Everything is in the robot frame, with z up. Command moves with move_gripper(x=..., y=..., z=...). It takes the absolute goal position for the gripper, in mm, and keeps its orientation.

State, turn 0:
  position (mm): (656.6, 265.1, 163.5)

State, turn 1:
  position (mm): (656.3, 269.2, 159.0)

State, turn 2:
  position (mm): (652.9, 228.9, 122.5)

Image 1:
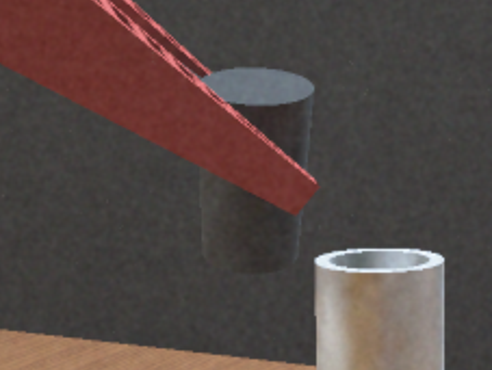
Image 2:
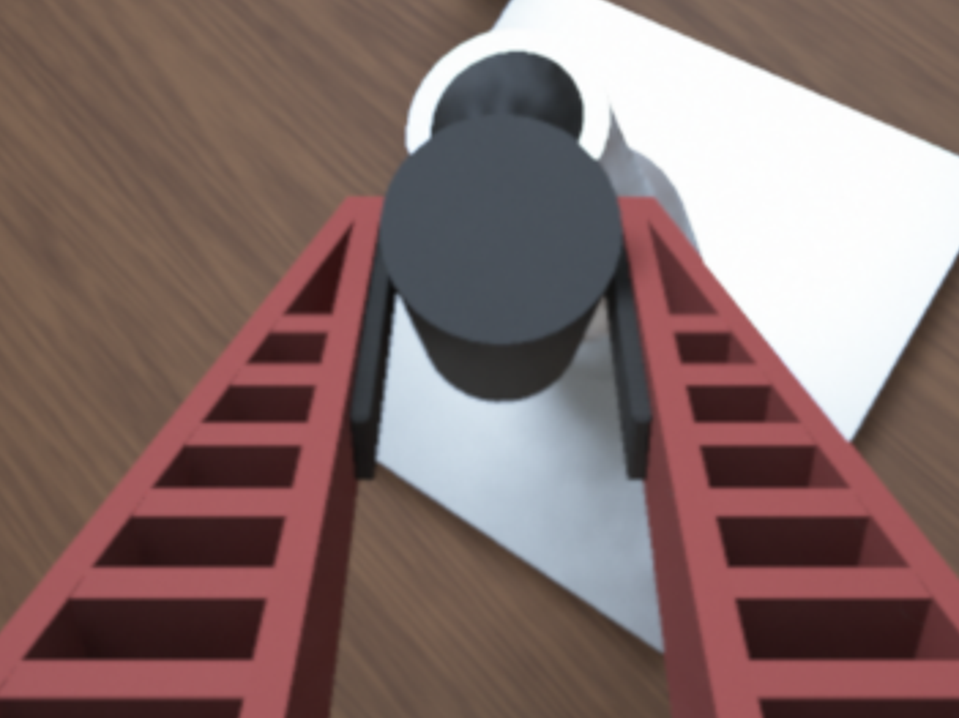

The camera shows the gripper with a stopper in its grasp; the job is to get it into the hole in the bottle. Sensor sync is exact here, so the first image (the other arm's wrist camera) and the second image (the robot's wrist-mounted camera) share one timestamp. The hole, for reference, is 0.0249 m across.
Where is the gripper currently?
(652.9, 228.9, 122.5)
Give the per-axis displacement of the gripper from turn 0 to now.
(-3.7, -36.2, -41.0)
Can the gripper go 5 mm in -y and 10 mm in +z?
move_gripper(x=652.9, y=223.9, z=132.5)
